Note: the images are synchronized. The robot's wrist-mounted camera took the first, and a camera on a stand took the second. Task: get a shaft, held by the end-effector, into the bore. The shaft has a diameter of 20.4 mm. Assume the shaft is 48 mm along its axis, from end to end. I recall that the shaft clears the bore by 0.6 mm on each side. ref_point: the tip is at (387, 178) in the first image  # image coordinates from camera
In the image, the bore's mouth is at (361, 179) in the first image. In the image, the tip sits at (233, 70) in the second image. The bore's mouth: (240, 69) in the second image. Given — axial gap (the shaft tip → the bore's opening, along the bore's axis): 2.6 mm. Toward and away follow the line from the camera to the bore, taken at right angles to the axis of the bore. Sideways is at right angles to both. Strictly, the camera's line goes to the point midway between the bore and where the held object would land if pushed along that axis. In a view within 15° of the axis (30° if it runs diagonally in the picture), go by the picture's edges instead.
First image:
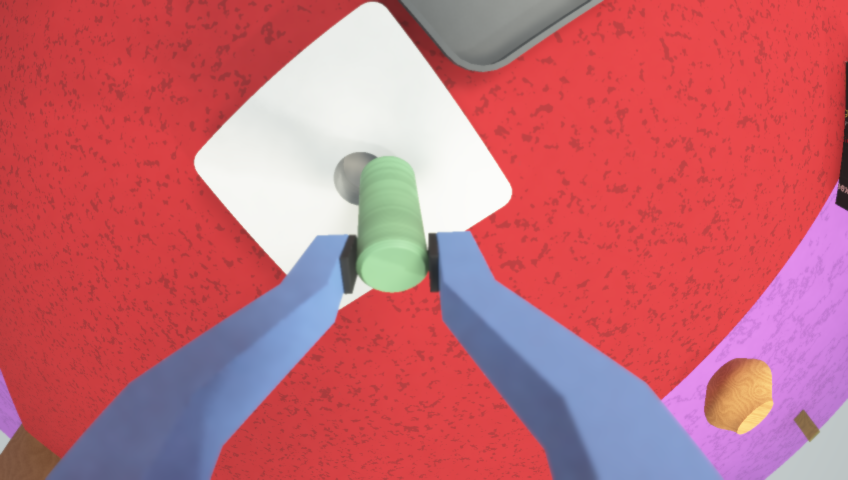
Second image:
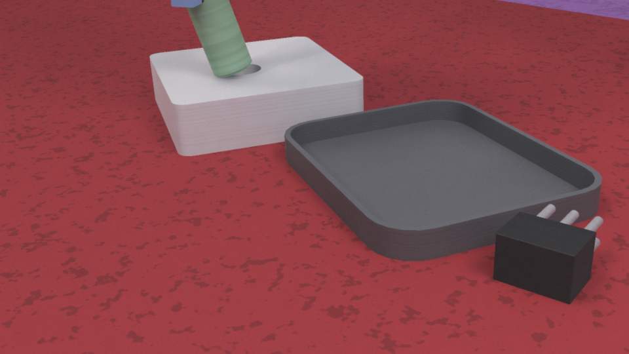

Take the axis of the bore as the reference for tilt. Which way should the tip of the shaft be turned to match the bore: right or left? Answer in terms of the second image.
Left
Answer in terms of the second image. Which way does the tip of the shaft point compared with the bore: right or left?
Right
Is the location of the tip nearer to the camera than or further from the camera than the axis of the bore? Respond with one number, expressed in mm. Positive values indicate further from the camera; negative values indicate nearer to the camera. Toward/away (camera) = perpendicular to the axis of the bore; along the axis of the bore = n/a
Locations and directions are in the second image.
-9.9
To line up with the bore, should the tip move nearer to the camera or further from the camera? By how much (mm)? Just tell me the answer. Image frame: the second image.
9.9 mm further
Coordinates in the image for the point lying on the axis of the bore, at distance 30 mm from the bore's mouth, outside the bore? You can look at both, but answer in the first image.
(347, 206)
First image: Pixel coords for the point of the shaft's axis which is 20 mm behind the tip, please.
(389, 209)
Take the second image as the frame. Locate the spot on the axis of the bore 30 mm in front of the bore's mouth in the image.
(235, 10)
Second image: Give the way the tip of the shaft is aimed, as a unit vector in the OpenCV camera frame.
[0.32, 0.86, 0.40]
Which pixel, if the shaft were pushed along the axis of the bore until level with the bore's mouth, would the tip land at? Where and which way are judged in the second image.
(234, 75)
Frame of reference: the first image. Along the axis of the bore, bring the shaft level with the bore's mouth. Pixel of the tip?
(388, 176)
